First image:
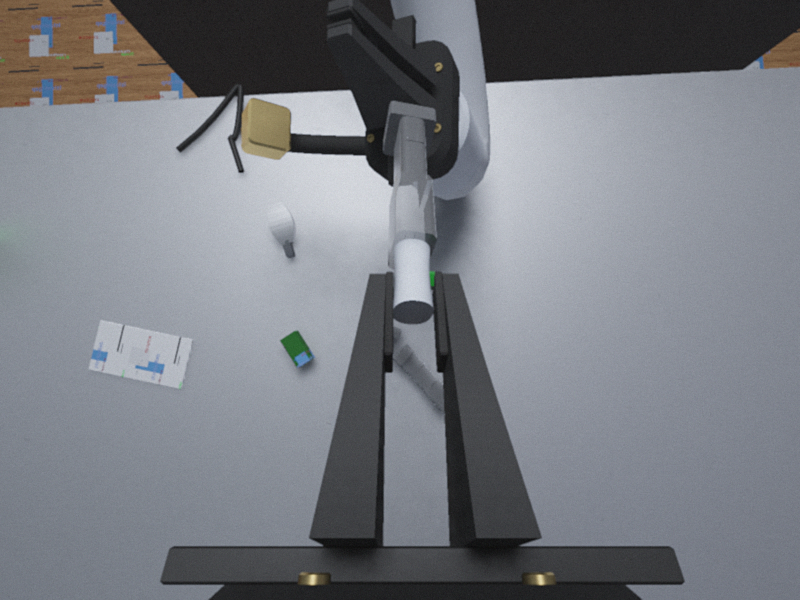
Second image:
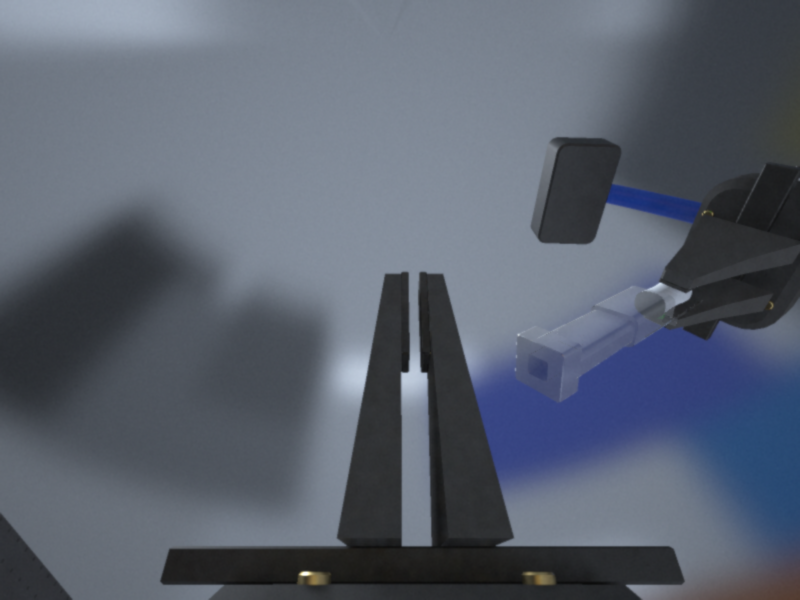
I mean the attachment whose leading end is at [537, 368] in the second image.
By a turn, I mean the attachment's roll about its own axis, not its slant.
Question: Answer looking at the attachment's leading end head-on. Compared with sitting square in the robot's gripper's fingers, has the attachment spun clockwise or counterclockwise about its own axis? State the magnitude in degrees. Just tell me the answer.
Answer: counterclockwise, 11 degrees
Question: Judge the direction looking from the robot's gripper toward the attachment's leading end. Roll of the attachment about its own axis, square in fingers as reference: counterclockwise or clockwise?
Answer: clockwise
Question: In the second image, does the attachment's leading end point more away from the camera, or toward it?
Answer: toward
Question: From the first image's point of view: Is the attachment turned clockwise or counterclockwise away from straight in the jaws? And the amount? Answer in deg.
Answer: clockwise, 11 degrees
